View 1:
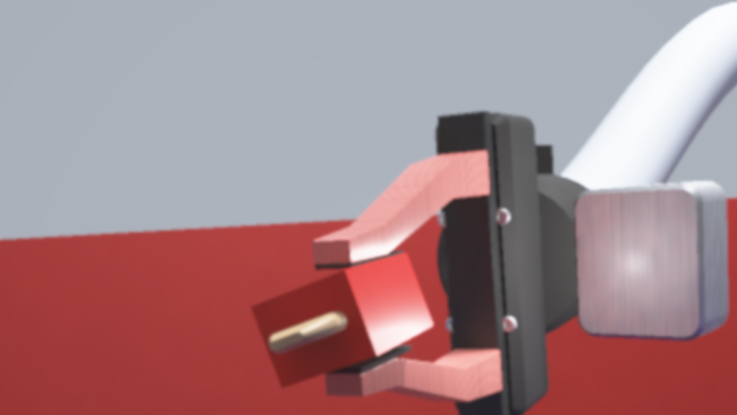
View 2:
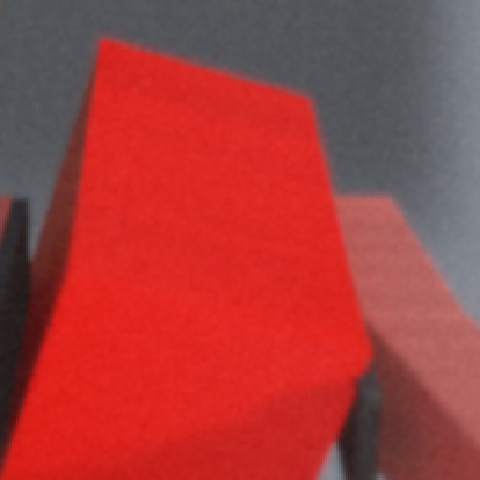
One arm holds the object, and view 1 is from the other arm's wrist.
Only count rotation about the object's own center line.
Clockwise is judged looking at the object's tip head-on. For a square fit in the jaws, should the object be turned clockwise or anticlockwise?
Clockwise
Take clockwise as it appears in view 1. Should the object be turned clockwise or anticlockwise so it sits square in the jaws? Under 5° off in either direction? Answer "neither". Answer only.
Clockwise
